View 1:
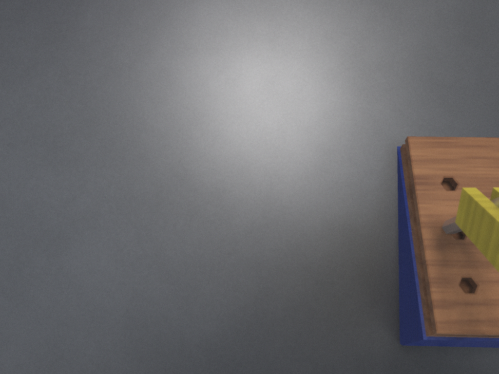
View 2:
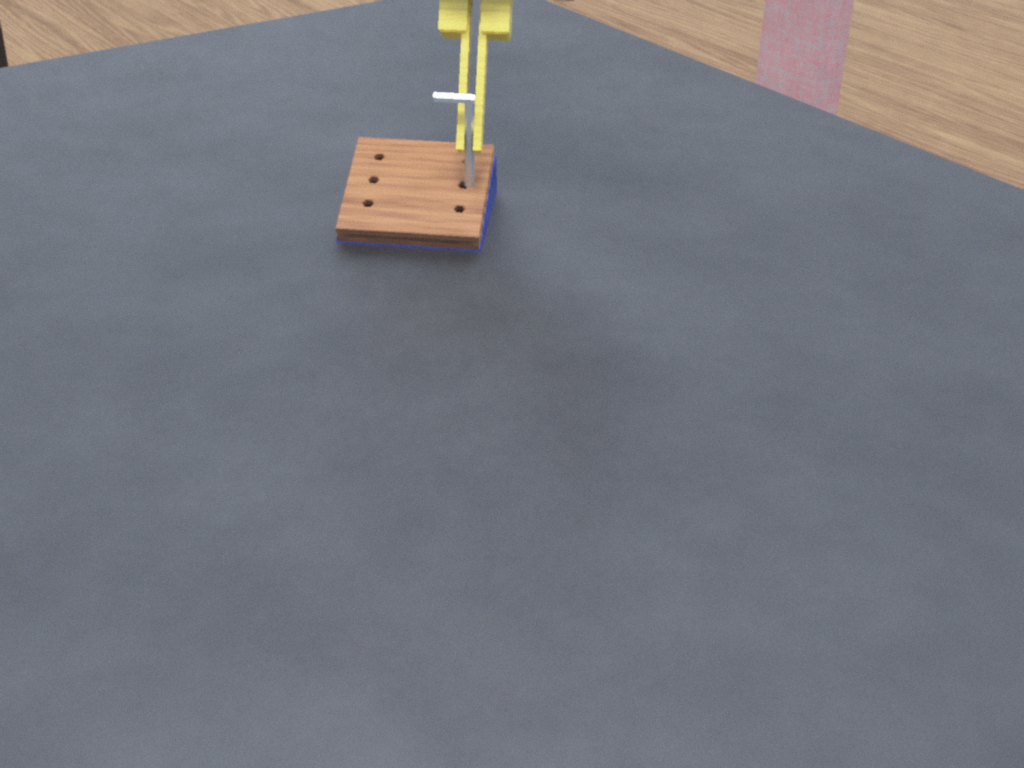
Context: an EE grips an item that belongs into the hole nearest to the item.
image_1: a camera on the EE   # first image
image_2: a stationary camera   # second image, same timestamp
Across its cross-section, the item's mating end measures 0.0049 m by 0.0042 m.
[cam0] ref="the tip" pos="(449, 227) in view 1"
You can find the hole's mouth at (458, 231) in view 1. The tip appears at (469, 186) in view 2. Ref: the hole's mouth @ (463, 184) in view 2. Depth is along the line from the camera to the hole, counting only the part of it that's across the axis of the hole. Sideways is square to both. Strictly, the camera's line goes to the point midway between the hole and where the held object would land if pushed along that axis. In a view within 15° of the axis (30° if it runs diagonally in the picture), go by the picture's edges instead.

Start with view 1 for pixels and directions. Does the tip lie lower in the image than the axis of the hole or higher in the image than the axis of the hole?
higher
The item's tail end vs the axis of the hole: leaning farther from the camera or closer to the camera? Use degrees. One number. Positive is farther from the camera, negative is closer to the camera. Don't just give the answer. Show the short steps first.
Tip at (449, 227)
10 mm back along its center line: (462, 222)
If it were straight, that would be at (462, 216)
The difference has a component of 3.4 px closer to the camera
At about 2.95 px/mm, that's 3.4 / 2.95 = 1.2 mm
Its tail end leans asin(1.2 / 10) = 7° that way, so its tip points farther from the camera
=> -7
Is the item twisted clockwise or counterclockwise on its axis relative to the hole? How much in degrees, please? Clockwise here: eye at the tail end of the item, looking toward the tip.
counterclockwise, 1°
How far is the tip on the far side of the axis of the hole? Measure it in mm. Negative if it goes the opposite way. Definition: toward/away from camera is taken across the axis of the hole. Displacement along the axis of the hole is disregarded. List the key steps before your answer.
View 1: tip at (449, 227), hole at (458, 231)
View 2: tip at (469, 186), hole at (463, 184)
Let g be the gap along the axis, d the offset away from view 1's camera, and s the offset downward in view 1
s ≈ -2.8 mm
In view 1 it looks -1.4 mm out along the axis: 0.51 g + 0.86 d + 0.02 s = -1.4
In view 2 it looks -0.8 mm out along the axis: 0.73 g - 0.32 d + 0.6 s = -0.8
Solving: g = 0.4 mm, d = -1.8 mm
=> -1.8
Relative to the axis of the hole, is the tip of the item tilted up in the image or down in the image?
up
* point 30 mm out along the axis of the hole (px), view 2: (461, 138)
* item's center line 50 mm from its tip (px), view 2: (469, 97)
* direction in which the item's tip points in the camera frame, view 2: [-0.02, 0.75, 0.66]
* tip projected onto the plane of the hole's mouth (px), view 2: (469, 186)
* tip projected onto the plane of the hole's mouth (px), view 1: (448, 228)
